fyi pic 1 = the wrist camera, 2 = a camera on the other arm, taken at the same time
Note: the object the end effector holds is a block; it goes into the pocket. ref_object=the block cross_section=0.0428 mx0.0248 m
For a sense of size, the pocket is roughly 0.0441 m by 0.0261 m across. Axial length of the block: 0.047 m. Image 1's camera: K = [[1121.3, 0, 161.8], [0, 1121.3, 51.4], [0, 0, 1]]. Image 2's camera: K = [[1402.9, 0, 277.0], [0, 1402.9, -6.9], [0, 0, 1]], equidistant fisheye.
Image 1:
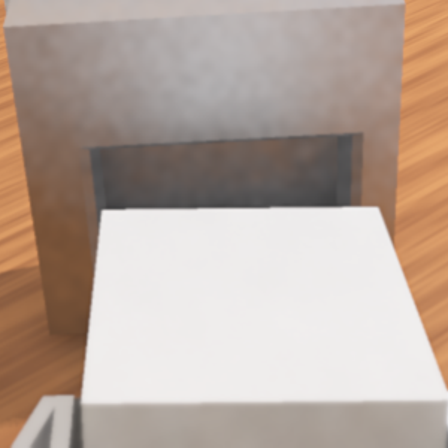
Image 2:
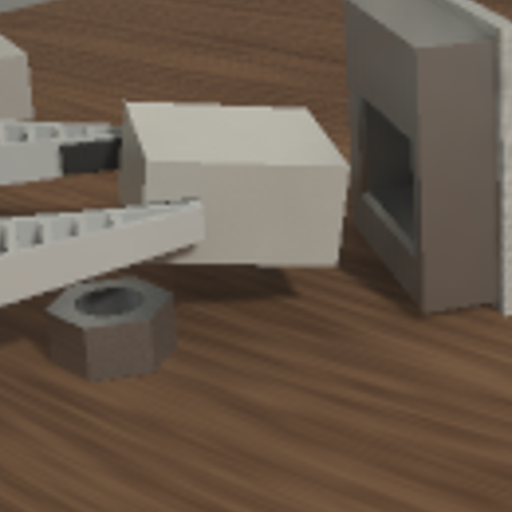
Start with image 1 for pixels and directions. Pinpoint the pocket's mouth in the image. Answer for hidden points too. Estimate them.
[223, 210]
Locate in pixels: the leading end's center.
[239, 278]
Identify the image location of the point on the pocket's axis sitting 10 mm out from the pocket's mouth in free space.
[226, 248]
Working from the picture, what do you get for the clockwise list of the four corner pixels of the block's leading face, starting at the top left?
[102, 210], [377, 207], [369, 342], [107, 345]
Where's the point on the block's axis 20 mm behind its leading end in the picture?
[247, 353]
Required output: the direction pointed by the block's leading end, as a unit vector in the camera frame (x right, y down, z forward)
[0.00, -0.35, 0.94]
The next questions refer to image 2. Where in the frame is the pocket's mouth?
[384, 170]
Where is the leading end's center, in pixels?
[320, 183]
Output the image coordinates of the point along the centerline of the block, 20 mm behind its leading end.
[241, 181]
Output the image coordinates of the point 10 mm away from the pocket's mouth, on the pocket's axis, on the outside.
[345, 175]
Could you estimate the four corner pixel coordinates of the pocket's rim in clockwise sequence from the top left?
[358, 97], [409, 145], [412, 250], [362, 191]
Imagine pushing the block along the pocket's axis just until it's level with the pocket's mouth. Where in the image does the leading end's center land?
[386, 175]
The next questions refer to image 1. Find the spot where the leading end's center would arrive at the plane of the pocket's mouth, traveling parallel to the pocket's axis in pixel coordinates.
[233, 213]
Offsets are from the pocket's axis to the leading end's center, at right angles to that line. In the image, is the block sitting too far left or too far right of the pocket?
Right
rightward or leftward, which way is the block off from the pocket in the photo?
rightward
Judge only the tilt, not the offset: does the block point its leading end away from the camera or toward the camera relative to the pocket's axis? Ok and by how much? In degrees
9° away
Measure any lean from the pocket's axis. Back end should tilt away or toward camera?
away
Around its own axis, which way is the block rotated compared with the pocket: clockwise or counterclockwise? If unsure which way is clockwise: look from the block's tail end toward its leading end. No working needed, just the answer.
clockwise
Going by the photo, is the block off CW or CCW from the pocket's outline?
It's off 3° CW.
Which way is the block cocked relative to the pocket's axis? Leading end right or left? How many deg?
1° left
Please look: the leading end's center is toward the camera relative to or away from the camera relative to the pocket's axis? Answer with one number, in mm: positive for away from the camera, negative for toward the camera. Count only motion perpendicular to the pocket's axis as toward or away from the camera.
1
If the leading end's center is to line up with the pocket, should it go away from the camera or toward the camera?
toward
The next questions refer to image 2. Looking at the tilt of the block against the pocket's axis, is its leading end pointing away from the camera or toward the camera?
away
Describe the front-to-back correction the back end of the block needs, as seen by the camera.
Leaning away from the camera
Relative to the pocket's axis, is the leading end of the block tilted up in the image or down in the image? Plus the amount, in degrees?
8° down
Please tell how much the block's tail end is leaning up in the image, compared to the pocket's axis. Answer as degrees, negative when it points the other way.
8
